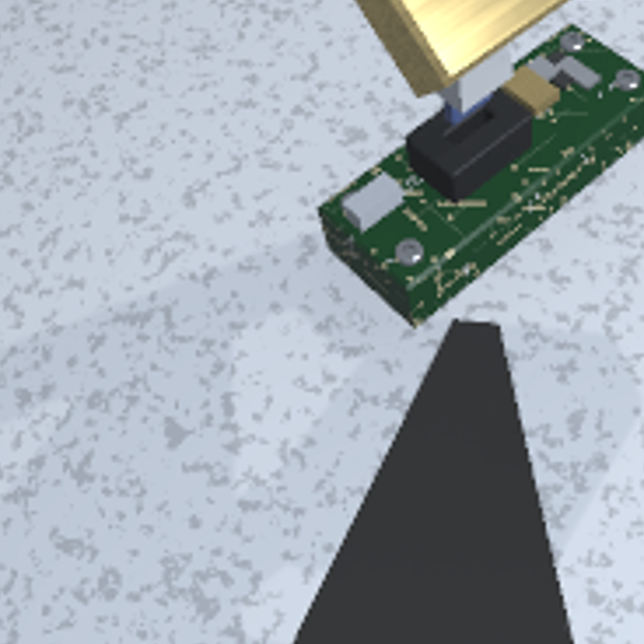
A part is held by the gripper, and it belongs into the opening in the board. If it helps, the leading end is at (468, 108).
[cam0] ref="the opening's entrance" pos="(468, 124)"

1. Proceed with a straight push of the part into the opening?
Yes. It's lined up and straight, so push it straight in.
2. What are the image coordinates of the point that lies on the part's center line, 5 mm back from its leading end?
(467, 90)
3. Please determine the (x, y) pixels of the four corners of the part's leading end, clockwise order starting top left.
(445, 118), (482, 91), (491, 97), (453, 125)
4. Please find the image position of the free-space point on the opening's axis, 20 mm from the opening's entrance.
(463, 51)
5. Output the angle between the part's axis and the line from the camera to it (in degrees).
42 degrees
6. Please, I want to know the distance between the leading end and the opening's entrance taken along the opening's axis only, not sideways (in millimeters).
4.9 mm
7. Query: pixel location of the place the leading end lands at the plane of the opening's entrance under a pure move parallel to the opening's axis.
(469, 125)
